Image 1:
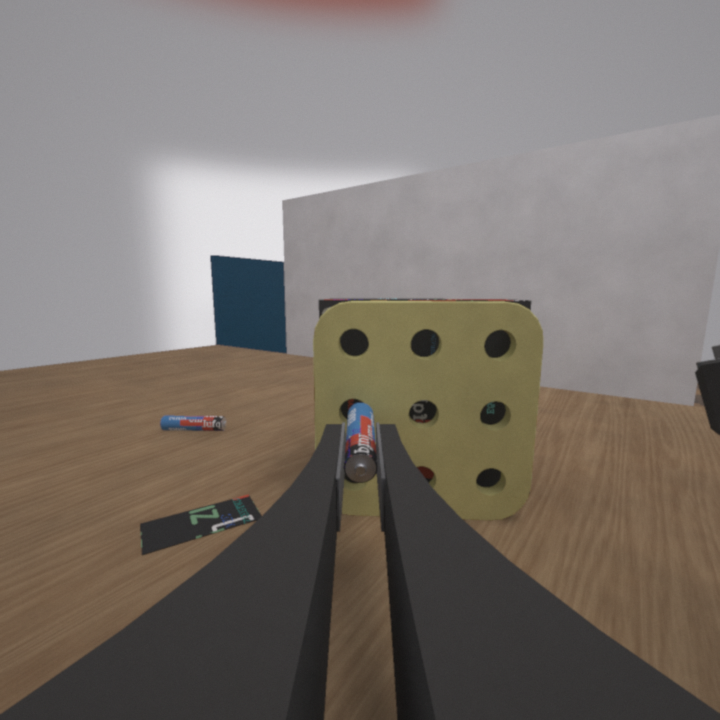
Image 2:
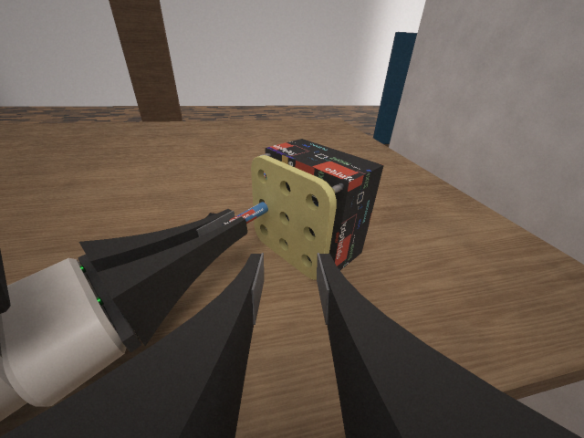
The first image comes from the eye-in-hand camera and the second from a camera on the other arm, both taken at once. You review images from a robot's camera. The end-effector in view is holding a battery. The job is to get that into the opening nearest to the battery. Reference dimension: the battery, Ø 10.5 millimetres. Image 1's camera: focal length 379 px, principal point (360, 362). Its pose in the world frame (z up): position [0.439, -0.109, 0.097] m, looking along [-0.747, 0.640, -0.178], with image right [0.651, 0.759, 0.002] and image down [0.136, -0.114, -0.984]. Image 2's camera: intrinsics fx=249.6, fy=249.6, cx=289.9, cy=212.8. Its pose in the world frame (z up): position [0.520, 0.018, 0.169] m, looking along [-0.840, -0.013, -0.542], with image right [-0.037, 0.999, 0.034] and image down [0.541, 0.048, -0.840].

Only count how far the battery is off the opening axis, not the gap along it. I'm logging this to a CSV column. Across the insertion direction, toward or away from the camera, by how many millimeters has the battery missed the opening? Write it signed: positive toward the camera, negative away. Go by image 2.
2.2
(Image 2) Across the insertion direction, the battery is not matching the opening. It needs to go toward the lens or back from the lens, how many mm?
Back from the lens, 2.2 mm.
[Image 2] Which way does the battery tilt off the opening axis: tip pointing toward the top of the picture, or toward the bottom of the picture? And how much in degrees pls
up, 5.2°
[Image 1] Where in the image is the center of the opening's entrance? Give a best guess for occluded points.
(353, 412)
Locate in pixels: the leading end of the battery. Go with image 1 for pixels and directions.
(360, 414)
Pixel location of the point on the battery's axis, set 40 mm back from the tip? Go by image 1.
(360, 461)
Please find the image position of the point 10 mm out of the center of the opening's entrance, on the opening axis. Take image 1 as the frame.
(351, 420)
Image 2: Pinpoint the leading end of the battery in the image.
(264, 206)
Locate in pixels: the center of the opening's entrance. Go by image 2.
(263, 205)
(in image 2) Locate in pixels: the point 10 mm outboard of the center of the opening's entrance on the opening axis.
(254, 208)
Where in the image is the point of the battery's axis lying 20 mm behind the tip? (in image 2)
(247, 216)
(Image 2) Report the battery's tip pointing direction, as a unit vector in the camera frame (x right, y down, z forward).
[0.68, -0.44, 0.59]
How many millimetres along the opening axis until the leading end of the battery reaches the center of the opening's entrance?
0.6 mm
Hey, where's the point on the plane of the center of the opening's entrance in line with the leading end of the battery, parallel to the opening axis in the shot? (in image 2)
(265, 206)
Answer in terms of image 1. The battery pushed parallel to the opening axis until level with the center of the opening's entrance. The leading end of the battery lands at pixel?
(360, 413)
